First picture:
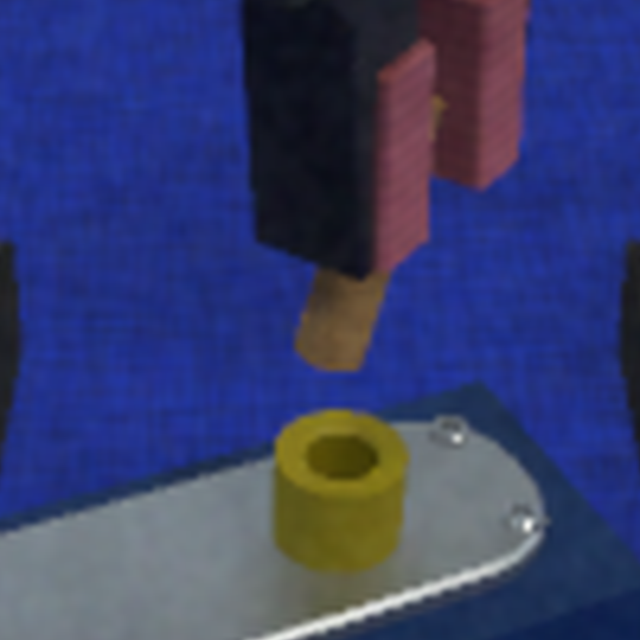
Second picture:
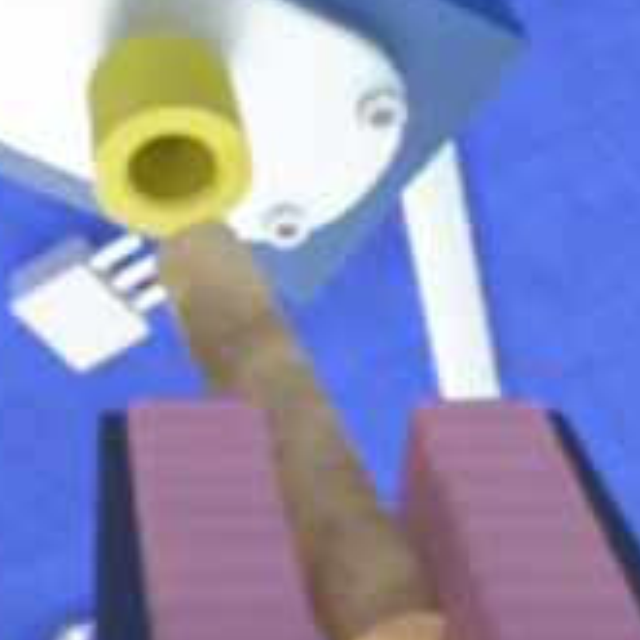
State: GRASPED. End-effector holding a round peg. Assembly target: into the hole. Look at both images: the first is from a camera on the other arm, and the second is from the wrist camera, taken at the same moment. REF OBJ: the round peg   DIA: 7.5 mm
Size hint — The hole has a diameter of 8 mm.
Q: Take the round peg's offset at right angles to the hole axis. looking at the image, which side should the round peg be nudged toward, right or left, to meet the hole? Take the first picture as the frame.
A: right
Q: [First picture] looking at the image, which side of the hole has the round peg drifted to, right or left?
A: left
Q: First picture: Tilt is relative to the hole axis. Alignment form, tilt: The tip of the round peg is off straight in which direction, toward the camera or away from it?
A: The tip is off straight by 10° toward the camera.
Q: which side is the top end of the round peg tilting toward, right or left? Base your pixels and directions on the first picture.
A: right
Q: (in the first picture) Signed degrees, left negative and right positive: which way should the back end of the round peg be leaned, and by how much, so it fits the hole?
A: -12°
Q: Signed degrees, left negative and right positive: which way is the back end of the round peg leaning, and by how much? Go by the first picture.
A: +12°
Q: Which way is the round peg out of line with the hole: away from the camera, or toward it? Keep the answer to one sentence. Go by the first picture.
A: It is out of line away from the camera.
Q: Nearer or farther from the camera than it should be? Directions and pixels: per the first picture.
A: farther
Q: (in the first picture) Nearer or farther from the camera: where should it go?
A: nearer
